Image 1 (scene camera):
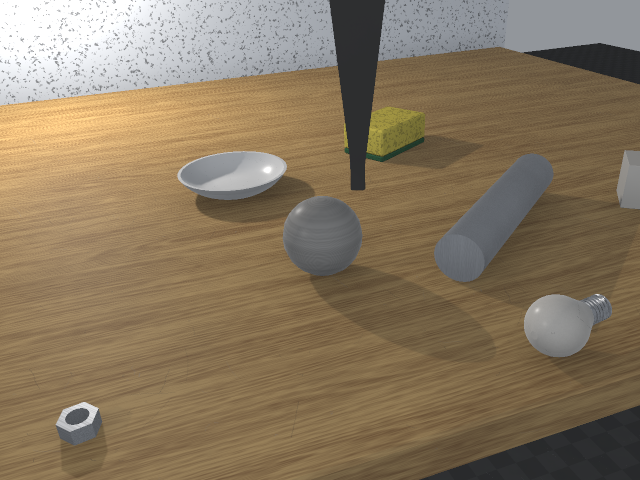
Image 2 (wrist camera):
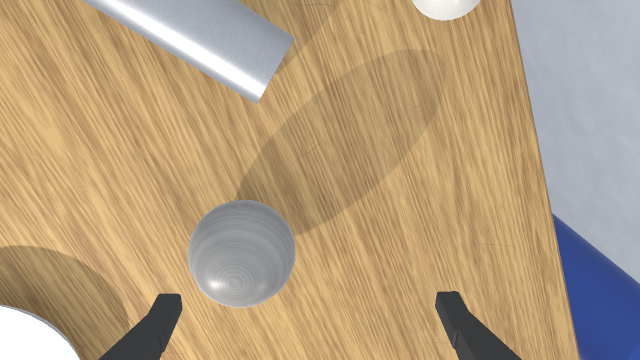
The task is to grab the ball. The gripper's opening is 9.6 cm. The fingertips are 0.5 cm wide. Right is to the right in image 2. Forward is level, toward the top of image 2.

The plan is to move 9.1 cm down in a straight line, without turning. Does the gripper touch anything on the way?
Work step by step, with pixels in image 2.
Path of the gripper's tip: (309, 300) to (309, 202)
Height above the table: 10.6 cm to 1.6 cm
After 5.9 cm, a finger hits the ball at (213, 235).
Answer: Yes.
